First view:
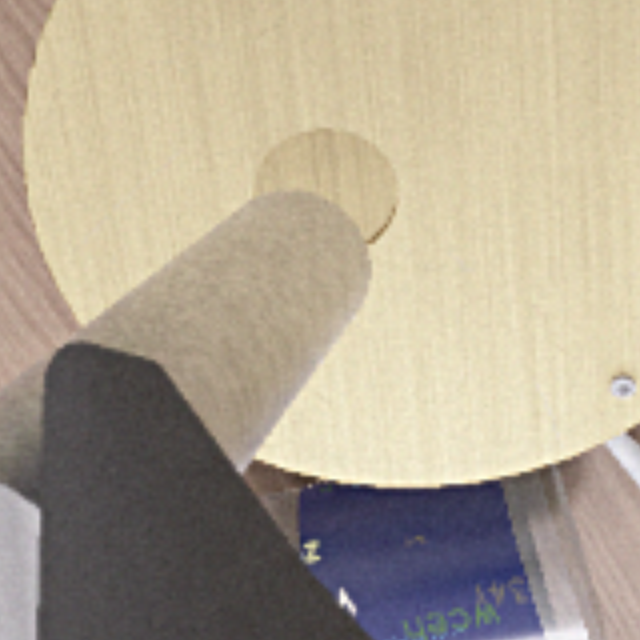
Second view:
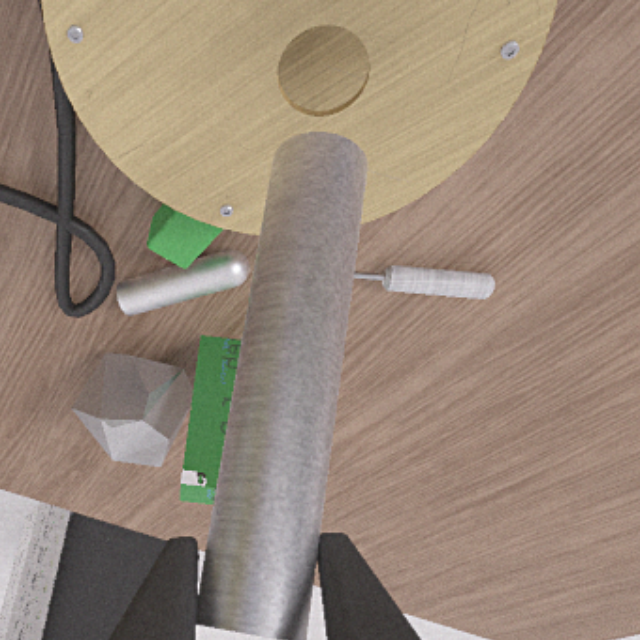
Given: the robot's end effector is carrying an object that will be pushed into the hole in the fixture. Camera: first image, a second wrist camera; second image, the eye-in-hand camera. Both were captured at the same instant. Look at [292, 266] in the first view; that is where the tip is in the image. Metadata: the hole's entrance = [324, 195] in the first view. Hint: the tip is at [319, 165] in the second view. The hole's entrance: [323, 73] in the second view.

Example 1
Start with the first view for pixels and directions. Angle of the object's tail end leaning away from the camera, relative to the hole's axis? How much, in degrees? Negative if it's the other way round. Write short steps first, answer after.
Tip at [292, 266]
50 mm back along its center line: [184, 376]
If it were straight, that would be at [280, 474]
The difference has a component of 81.1 px closer to the camera
At about 7.82 px/mm, that's 81.1 / 7.82 = 10.4 mm
Its tail end leans asin(10.4 / 50) = 12° that way, so its tip points farther from the camera
Final answer: -12
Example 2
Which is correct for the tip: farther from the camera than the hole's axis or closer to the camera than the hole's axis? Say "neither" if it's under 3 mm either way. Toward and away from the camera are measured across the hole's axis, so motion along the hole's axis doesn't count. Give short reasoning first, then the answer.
The first view: tip at [292, 266], hole at [324, 195]
The second view: tip at [319, 165], hole at [323, 73]
Let g be the gap along the axis, d the offset away from the first view's camera, and s the offset to the right in the first view
s ≈ -4.3 mm
In the first view it looks 9.9 mm out along the axis: 0.41 g + 0.91 d + 0.02 s = 9.9
In the second view it looks 18.6 mm out along the axis: 0.49 g - 0.33 d - 0.81 s = 18.6
Solving: g = 29.3 mm, d = -2.2 mm
Final answer: neither
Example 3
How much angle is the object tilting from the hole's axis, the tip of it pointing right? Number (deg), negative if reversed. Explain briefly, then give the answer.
Tip at [292, 266]
50 mm back along its center line: [184, 376]
If it were straight, that would be at [280, 474]
The difference has a component of 98.3 px left
At about 9.38 px/mm, that's 98.3 / 9.38 = 10.5 mm
Its tail end leans asin(10.5 / 50) = 12° that way, so its tip points right
Final answer: +12
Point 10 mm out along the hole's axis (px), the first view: [324, 222]
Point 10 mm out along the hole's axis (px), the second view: [322, 96]
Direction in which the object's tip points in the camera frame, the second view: [0.17, -0.95, 0.25]
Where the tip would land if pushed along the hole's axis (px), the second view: [321, 92]
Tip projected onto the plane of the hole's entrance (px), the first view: [296, 181]
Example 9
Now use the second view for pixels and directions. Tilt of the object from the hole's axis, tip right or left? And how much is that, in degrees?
6° right
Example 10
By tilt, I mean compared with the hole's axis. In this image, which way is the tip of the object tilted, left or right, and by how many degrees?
Right, 6 degrees
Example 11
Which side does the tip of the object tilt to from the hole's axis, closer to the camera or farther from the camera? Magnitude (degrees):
16° closer
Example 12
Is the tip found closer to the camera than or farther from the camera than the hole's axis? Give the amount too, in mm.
4.8 mm farther
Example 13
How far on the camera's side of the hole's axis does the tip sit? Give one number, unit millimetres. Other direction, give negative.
-4.8
